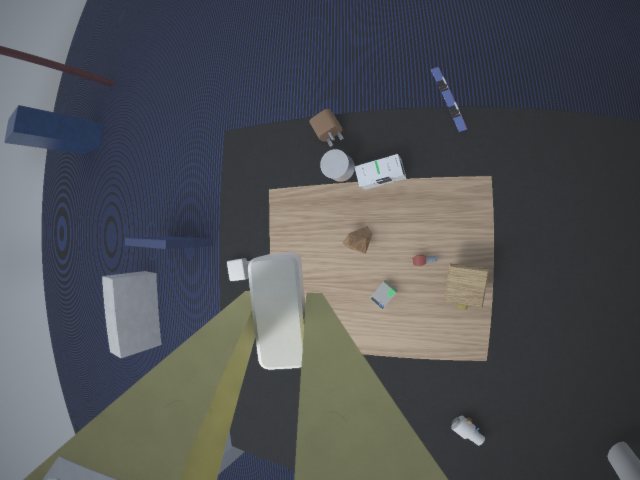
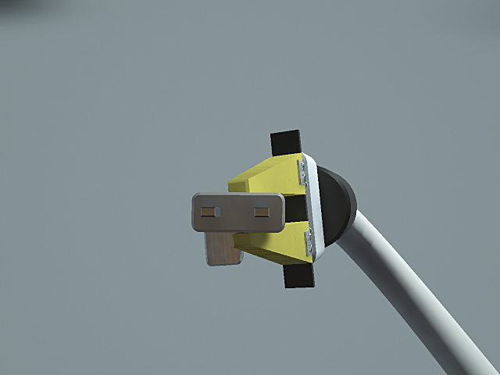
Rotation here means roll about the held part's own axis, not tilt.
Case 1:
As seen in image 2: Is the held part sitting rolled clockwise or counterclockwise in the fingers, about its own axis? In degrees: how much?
clockwise, 5.8°
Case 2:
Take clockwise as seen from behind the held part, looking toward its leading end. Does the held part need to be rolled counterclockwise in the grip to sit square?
no
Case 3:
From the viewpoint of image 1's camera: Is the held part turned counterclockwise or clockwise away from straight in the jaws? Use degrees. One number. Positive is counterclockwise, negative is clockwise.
5.8
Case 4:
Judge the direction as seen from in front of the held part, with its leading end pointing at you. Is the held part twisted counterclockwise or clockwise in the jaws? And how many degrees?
clockwise, 5.8°
